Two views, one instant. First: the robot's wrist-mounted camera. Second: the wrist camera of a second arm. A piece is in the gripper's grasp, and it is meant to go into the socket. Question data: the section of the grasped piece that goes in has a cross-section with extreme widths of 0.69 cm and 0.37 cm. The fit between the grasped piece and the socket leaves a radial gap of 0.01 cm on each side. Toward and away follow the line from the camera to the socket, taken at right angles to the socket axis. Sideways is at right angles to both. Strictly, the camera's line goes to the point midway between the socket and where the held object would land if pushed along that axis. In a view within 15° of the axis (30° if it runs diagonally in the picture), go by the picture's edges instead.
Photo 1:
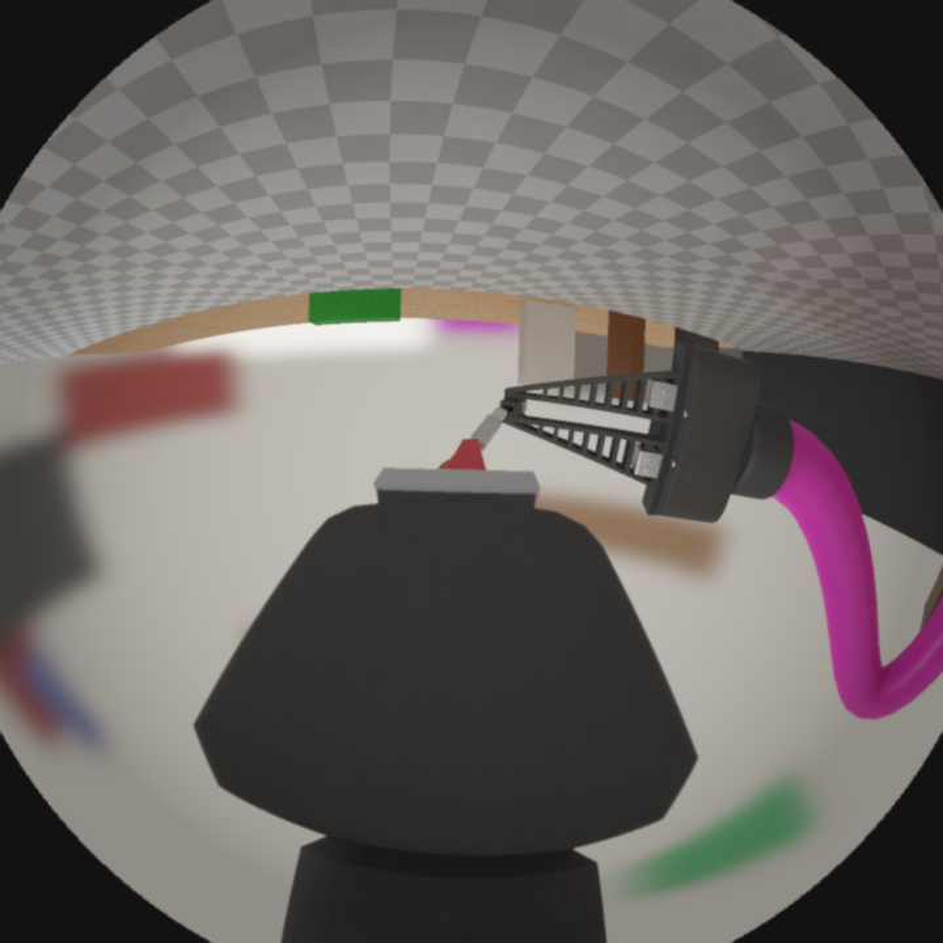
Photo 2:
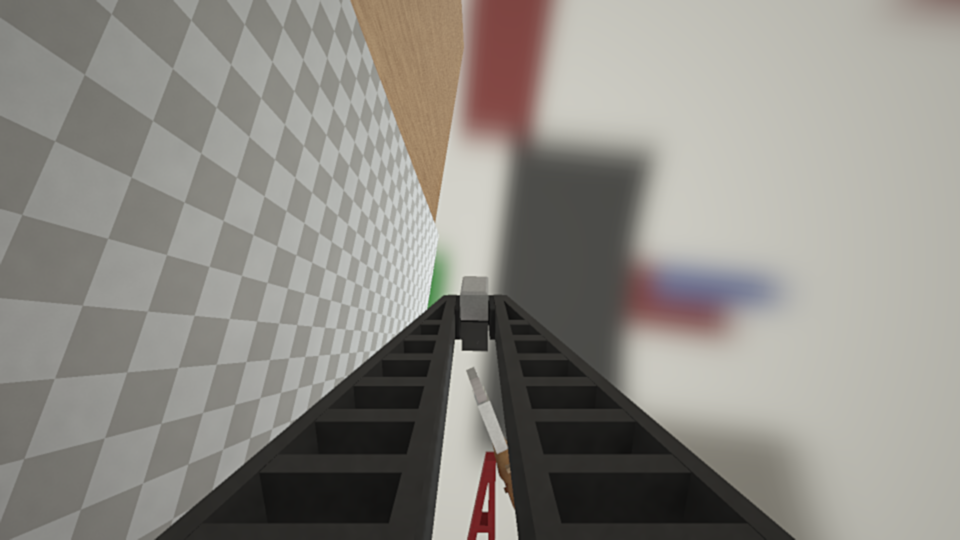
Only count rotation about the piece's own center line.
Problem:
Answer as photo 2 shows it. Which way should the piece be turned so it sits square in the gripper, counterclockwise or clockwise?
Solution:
Clockwise

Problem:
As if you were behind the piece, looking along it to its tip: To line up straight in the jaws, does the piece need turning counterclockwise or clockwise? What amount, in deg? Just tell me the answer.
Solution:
Counterclockwise, 17.2°

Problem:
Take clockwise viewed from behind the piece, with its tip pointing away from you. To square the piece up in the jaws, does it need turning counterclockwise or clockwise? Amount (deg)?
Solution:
Counterclockwise, 17.2°

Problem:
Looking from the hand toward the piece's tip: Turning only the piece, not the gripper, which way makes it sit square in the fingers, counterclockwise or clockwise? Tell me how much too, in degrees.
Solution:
Counterclockwise, 17.2°
